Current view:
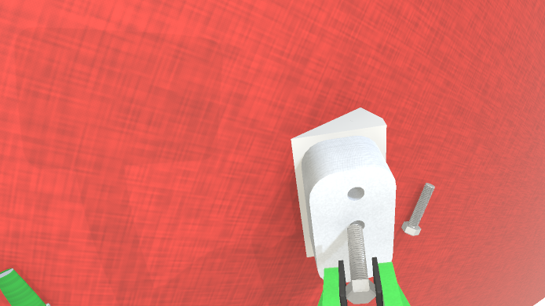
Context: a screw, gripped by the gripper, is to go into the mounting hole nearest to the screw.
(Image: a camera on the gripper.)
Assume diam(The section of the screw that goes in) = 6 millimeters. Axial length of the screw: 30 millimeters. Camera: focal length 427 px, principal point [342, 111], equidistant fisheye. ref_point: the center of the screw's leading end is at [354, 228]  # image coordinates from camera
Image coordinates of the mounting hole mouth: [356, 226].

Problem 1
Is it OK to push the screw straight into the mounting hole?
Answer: No. Tilt the screw's tail end 10 degrees to the right and 4 degrees nearer to the camera, pivoting on its tip. Shift the screw 1.1 mm to the right. Then slide it straight in.

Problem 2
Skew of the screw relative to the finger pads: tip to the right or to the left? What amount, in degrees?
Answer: 0 degrees
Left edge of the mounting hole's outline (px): [349, 229]
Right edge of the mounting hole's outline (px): [364, 223]
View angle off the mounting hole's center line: 46 degrees
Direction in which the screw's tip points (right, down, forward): [-0.05, -0.57, 0.82]

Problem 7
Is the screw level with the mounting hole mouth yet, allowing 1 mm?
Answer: Yes
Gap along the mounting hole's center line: 1.0 mm
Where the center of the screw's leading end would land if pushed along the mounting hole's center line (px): [354, 227]
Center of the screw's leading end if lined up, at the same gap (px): [357, 228]
